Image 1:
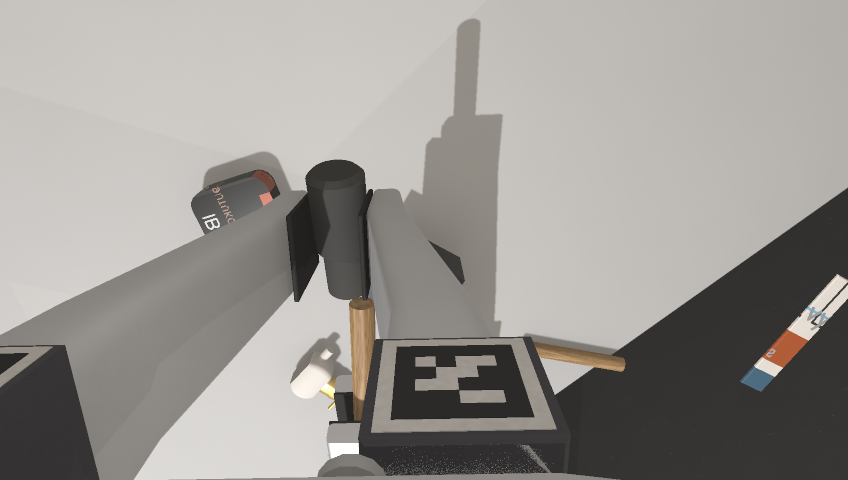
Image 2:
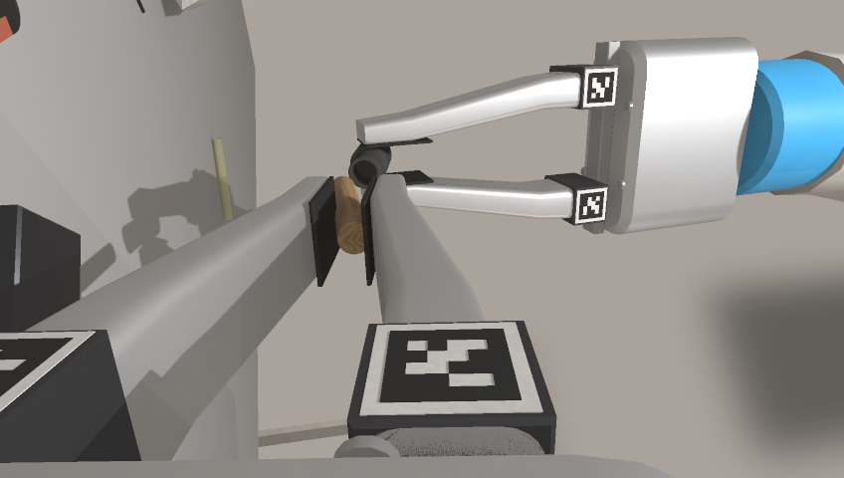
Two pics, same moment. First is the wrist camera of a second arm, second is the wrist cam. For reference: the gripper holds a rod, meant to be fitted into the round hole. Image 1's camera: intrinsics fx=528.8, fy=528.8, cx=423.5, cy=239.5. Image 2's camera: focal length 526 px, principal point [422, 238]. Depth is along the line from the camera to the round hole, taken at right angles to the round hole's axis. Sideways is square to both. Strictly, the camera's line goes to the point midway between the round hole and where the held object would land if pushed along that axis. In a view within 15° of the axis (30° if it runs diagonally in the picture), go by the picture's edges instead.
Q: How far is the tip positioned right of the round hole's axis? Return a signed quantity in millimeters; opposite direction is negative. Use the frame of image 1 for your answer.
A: 3.4
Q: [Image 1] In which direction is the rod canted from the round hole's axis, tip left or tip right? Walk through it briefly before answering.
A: Tip at [361, 303]
30 mm back along its center line: [364, 379]
If it were straight, that would be at [368, 367]
The difference has a component of 5.9 px left
At about 2.91 px/mm, that's 5.9 / 2.91 = 2.0 mm
Its rear end leans asin(2.0 / 30) = 4° that way, so its tip points right
Answer: Right
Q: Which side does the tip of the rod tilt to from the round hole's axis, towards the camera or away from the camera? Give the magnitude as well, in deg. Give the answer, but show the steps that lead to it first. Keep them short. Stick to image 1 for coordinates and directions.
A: Tip at [361, 303]
30 mm back along its center line: [364, 379]
If it were straight, that would be at [368, 367]
The difference has a component of 13.0 px towards the camera
At about 2.23 px/mm, that's 13.0 / 2.23 = 5.8 mm
Its rear end leans asin(5.8 / 30) = 11° that way, so its tip points away from the camera
Answer: 11 deg away
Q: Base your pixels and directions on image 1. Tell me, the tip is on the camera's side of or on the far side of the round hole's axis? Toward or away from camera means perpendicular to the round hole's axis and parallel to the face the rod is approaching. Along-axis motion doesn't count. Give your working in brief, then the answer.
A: Image 1: tip at [361, 303], round hole at [349, 287]
Image 2: tip at [343, 187], round hole at [364, 173]
Let g be the gap along the axis, d the offset away from image 1's camera, and s the offset to the right in image 1
s ≈ 3.4 mm
In image 1 it looks 5.6 mm out along the axis: 0.77 g - 0.63 d + 0.01 s = 5.6
In image 2 it looks -4.1 mm across the axis (right is positive): -0.93 d + 0.38 s = -4.1
Solving: g = 12.0 mm, d = 5.8 mm
Answer: Far side
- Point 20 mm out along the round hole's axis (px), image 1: [354, 335]
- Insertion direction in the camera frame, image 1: [-0.01, -0.82, -0.57]
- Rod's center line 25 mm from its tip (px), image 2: [346, 203]
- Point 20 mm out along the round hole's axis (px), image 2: [357, 186]
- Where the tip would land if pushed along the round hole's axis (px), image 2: [348, 179]
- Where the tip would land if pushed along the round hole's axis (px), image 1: [358, 273]
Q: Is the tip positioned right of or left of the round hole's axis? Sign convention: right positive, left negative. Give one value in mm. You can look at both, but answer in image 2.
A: -3.9
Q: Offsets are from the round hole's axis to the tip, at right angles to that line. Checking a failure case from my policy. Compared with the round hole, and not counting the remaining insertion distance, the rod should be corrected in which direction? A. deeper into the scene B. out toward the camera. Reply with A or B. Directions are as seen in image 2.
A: B
